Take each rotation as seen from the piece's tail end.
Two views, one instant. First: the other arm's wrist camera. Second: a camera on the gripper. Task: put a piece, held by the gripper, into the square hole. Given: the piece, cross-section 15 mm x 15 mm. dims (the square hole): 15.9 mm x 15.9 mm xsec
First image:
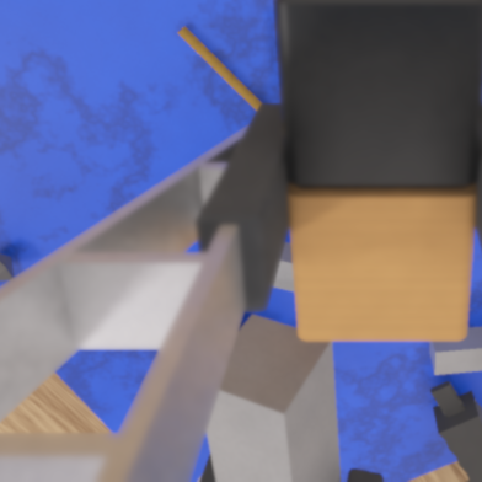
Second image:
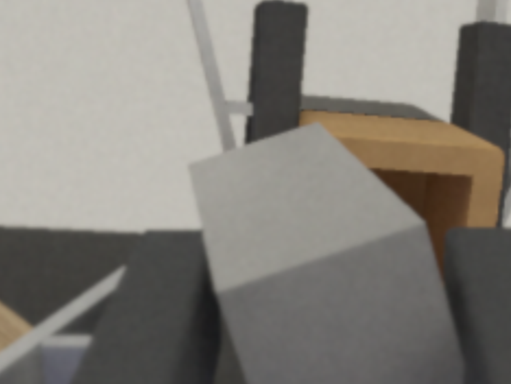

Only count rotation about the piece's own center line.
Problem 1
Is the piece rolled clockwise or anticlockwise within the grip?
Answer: anticlockwise
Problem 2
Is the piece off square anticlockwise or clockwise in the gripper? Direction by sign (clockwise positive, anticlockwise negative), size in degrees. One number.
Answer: -16
